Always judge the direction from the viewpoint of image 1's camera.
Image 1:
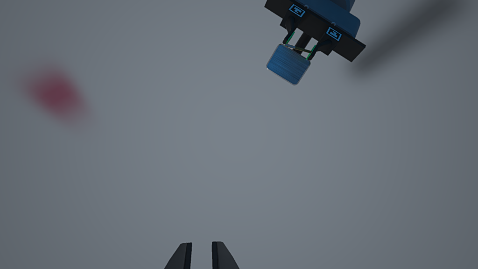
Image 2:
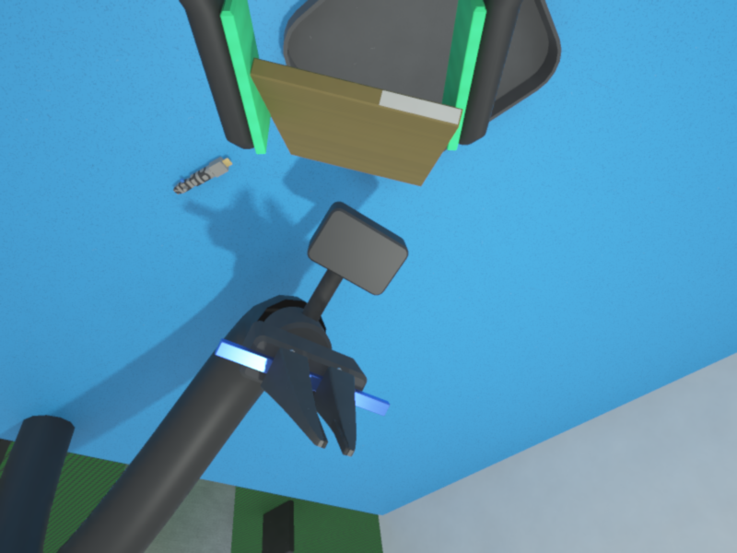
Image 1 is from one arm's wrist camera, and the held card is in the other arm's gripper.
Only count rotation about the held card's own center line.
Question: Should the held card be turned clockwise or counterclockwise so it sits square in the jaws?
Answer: Clockwise

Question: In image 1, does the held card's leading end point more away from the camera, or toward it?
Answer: Toward

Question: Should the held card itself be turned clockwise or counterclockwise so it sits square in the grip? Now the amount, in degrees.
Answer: Clockwise, 15°
